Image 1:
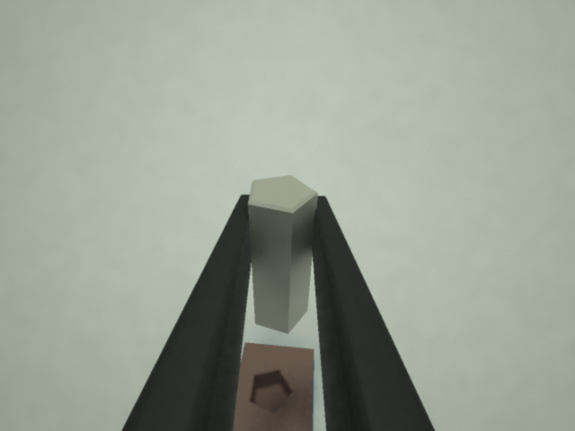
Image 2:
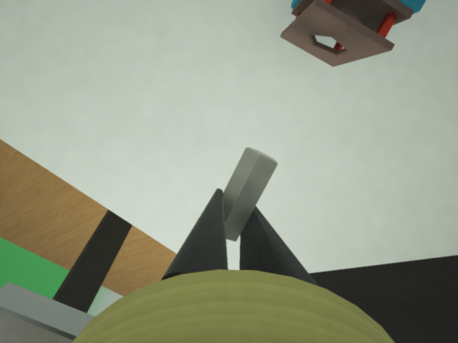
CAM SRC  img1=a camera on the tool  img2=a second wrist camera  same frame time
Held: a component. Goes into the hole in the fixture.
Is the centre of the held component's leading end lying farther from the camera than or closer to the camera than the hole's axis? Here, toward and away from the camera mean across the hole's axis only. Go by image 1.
closer
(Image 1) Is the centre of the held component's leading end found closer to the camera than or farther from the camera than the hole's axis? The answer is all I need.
closer
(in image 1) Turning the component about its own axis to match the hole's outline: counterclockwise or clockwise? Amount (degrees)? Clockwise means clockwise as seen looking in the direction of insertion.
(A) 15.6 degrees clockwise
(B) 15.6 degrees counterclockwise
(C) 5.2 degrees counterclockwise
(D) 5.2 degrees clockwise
D
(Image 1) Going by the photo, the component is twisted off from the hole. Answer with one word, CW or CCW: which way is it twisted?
CCW
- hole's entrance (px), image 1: [269, 389]
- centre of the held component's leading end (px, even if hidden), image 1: [279, 311]
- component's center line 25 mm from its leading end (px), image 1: [279, 264]
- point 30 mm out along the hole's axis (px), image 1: [269, 356]
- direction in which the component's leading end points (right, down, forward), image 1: [-0.01, 0.82, 0.57]
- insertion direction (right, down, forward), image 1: [-0.01, 0.82, 0.57]
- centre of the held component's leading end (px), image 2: [263, 154]
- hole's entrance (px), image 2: [327, 45]
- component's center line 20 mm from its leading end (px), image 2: [247, 184]
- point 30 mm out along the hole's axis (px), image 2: [300, 97]
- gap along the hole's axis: 67.3 mm
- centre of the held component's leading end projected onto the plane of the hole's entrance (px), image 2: [322, 39]
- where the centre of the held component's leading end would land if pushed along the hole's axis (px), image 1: [278, 397]
